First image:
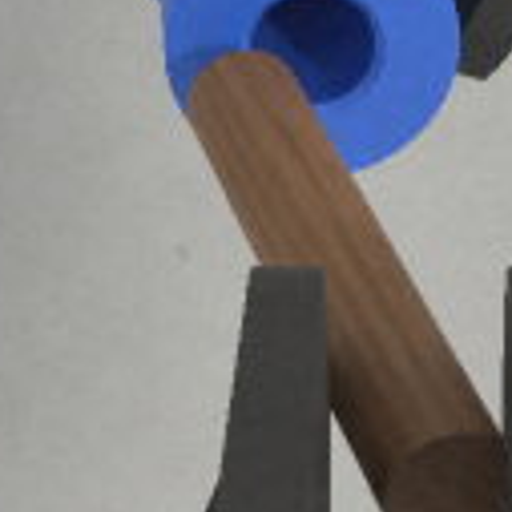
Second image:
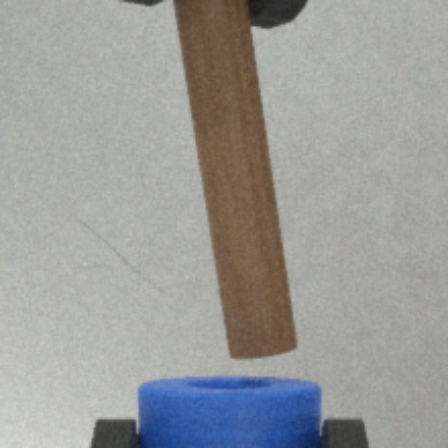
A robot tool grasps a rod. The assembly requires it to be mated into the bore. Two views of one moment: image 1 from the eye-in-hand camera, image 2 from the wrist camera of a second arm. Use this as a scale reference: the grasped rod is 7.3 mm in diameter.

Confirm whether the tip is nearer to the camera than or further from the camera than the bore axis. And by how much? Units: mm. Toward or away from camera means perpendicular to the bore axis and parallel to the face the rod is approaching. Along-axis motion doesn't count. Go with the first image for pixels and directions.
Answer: 1.3 mm further
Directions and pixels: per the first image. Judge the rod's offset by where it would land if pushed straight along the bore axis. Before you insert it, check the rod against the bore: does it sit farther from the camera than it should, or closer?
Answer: Farther
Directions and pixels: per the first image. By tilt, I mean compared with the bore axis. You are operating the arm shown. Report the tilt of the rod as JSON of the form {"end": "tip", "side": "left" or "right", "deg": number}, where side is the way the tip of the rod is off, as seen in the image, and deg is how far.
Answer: {"end": "tip", "side": "left", "deg": 10.2}
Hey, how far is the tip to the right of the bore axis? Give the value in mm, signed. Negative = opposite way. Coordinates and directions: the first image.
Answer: -4.9
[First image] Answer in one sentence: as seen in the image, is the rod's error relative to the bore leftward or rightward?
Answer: Its error is leftward.
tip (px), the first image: (243, 102)
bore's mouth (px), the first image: (313, 51)
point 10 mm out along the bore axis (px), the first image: (326, 124)
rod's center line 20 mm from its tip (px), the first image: (323, 252)
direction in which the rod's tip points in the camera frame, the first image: [-0.29, -0.54, 0.79]
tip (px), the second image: (263, 351)
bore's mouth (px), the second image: (229, 384)
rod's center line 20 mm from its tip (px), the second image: (234, 160)
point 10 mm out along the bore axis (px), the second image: (229, 286)
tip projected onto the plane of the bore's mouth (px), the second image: (263, 380)
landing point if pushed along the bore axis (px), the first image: (240, 80)
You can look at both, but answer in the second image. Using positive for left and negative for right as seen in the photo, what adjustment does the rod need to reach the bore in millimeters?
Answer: +3.6 mm
